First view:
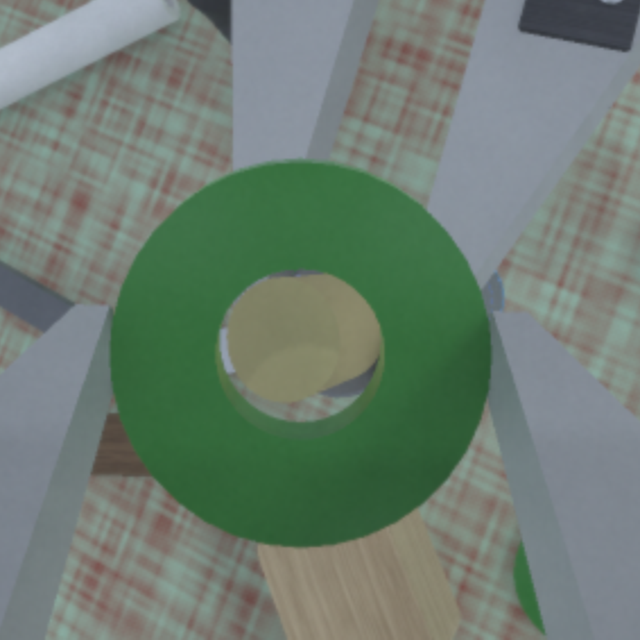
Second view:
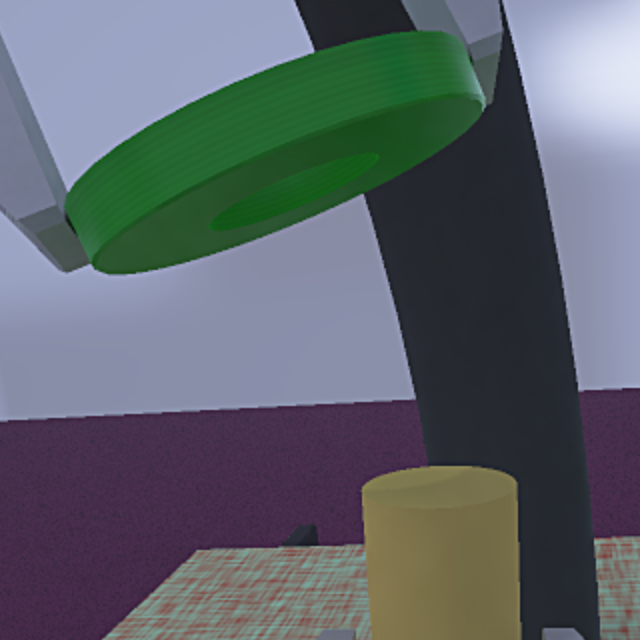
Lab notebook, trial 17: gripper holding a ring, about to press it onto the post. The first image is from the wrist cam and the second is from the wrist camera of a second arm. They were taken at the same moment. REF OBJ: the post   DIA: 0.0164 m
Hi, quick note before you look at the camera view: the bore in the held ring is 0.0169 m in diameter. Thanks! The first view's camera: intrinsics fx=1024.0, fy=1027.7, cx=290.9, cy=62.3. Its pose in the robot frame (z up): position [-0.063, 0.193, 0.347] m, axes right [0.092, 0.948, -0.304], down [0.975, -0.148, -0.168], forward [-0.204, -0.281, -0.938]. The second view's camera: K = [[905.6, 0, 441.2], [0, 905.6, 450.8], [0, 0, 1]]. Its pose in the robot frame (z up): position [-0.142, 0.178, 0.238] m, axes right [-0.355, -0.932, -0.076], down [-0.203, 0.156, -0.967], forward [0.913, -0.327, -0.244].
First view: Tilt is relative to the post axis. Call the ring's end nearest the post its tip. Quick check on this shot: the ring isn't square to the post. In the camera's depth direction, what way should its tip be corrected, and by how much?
Toward the camera, 16°

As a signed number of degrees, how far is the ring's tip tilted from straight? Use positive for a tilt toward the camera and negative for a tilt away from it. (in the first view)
-16°

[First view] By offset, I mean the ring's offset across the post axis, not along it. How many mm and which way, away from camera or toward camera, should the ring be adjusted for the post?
13.3 mm away from the camera.

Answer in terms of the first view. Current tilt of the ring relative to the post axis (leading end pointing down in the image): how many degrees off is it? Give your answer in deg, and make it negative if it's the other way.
-13
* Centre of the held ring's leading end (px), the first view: x=300, y=340
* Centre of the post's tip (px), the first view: x=282, y=339
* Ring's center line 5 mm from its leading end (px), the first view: x=300, y=353
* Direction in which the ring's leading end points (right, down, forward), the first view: [0.01, 0.02, 1.00]
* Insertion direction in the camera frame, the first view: [0.34, 0.17, 0.93]
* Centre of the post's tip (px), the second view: x=439, y=485
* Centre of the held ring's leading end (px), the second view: x=294, y=193
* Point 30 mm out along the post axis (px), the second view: x=425, y=191
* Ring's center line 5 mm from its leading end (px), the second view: x=272, y=141
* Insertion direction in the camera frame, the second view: [0.04, 0.97, 0.24]
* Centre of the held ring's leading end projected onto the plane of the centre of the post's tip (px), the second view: x=319, y=506
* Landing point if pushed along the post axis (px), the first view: x=375, y=321

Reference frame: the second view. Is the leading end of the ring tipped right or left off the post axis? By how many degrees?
20 deg right

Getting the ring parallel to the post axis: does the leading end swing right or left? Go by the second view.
Left
